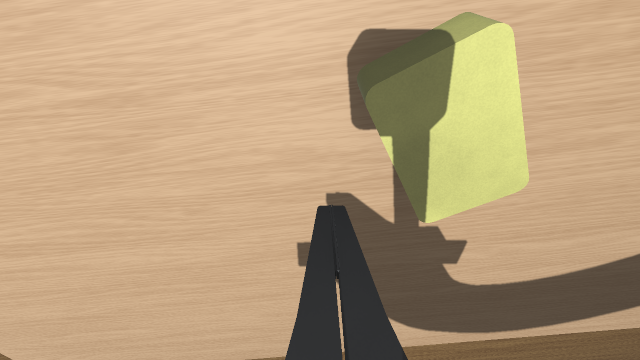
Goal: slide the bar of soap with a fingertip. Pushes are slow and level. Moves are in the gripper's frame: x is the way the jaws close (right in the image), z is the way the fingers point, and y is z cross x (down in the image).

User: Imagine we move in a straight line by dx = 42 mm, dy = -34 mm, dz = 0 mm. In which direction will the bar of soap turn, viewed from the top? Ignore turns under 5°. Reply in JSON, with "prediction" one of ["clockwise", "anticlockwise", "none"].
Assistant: {"prediction": "none"}

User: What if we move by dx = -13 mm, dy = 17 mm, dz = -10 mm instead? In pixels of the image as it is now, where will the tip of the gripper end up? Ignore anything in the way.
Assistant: (306, 245)
